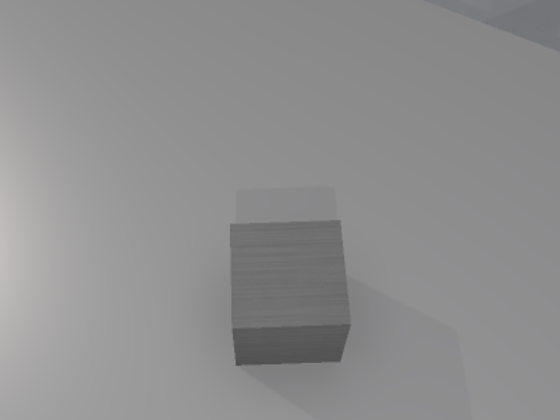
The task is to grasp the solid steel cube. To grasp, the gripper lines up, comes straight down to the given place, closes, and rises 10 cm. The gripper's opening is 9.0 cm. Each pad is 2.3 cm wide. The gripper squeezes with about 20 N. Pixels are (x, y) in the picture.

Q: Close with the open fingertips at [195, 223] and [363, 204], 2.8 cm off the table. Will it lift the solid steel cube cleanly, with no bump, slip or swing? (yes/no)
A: no
